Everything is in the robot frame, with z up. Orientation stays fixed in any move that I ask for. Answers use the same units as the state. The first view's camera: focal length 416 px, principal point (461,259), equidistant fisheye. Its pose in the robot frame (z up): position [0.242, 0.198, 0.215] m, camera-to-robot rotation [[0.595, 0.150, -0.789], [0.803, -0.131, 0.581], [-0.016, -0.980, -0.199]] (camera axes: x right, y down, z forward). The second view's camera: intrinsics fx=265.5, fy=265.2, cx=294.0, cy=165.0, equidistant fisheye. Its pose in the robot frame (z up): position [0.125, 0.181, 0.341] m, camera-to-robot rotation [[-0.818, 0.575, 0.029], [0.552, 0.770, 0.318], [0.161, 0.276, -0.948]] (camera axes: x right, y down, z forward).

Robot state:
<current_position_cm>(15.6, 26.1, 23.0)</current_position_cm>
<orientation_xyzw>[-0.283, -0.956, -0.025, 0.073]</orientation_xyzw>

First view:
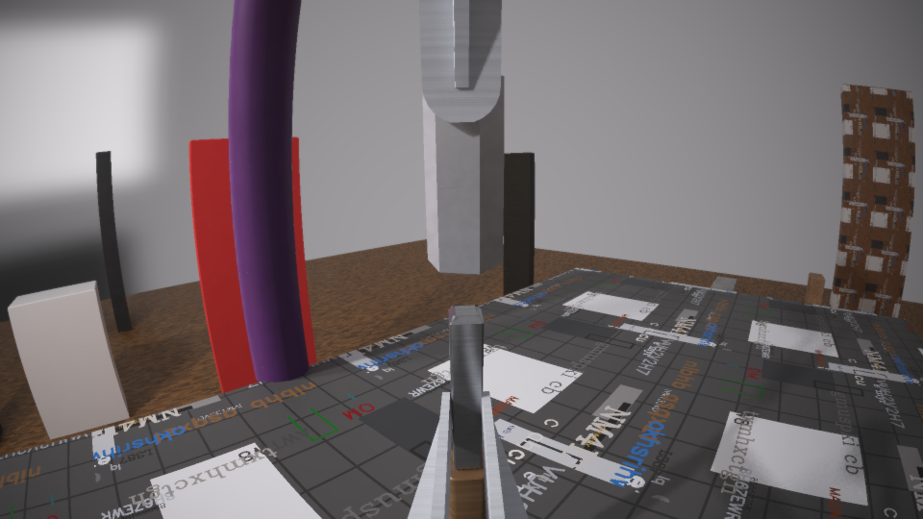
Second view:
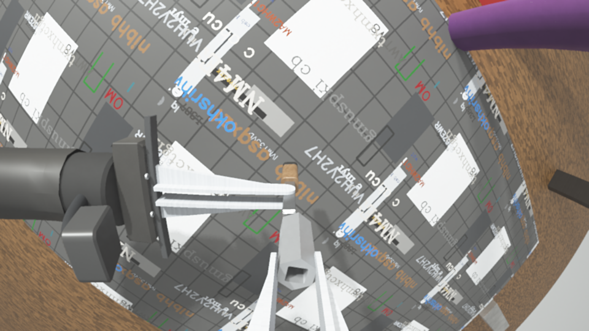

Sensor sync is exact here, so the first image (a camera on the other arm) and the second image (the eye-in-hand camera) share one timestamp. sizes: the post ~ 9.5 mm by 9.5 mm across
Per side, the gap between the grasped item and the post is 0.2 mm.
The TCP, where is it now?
(15.6, 26.1, 23.0)

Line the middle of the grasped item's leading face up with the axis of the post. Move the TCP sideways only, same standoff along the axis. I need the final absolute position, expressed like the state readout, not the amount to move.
(15.9, 25.9, 22.9)
